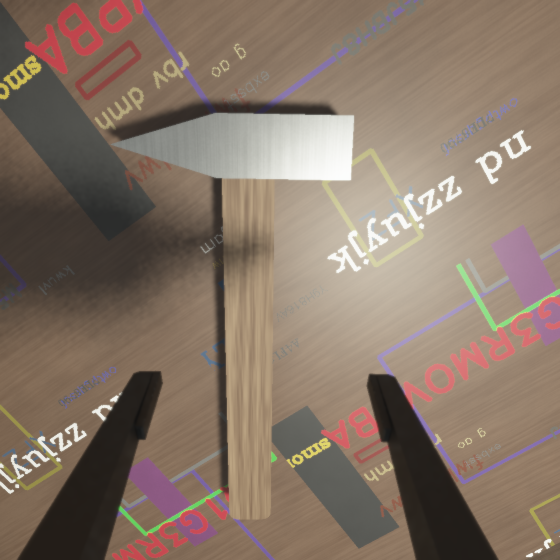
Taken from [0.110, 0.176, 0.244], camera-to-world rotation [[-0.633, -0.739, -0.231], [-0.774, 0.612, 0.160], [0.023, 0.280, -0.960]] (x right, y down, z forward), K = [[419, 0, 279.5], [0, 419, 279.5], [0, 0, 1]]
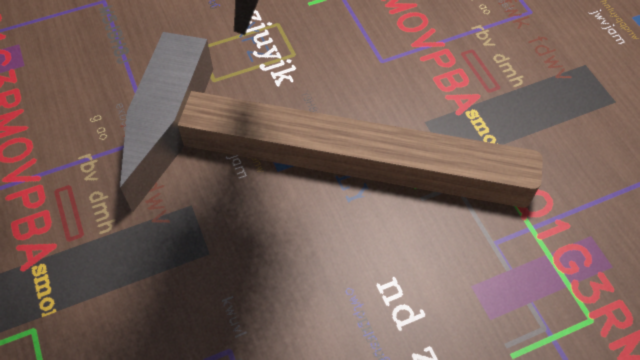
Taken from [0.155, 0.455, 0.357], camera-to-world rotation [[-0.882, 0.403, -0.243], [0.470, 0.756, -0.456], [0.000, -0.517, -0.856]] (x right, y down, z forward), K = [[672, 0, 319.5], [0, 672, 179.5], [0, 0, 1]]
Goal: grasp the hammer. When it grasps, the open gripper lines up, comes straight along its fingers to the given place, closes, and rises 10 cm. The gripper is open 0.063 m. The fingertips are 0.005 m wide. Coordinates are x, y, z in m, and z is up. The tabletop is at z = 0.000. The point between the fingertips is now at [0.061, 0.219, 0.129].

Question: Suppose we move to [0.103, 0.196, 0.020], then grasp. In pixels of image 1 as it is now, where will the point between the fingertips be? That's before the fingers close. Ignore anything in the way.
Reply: [249, 192]

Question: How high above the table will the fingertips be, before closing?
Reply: 0.020 m

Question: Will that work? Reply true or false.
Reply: true

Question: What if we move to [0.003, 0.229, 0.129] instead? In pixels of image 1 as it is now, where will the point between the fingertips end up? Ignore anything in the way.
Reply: [350, 509]

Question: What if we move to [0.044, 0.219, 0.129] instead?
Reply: [298, 413]

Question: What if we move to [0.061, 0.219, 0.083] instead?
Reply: [266, 321]

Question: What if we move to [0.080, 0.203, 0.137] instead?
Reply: [265, 311]

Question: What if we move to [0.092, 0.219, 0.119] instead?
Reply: [201, 294]

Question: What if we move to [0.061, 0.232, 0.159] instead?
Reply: [222, 471]

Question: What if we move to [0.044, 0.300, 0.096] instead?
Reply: [144, 475]

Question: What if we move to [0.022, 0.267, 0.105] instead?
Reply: [235, 483]
